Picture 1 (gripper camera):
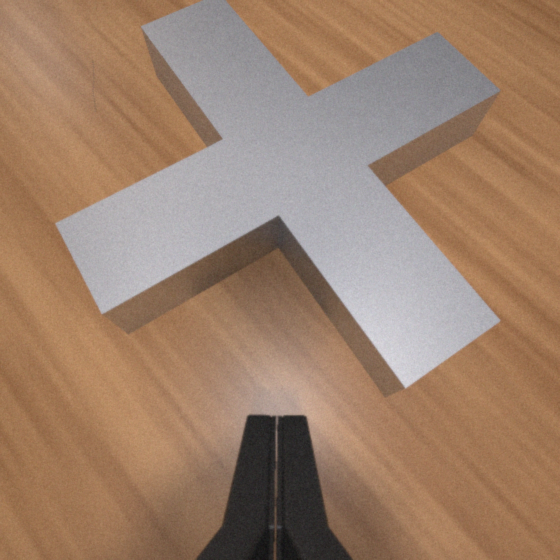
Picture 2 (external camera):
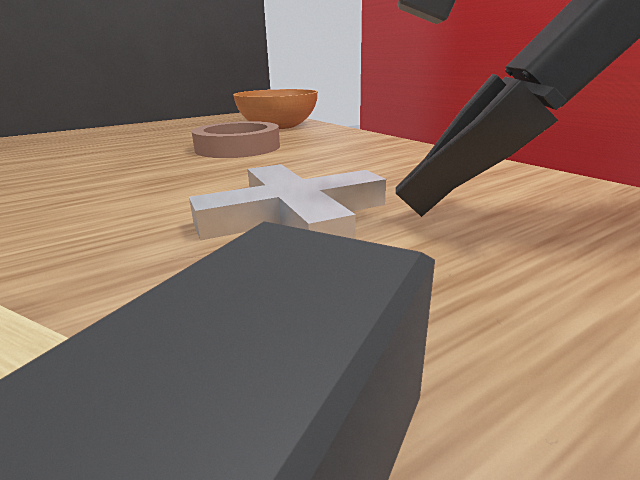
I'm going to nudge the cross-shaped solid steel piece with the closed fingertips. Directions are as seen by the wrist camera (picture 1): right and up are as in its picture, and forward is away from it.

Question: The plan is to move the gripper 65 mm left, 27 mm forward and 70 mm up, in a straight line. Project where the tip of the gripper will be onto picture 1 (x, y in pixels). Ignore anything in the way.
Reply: (50, 176)

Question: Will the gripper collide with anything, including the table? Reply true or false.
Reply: true

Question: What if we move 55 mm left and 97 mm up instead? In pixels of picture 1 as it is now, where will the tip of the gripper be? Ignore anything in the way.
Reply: (31, 28)
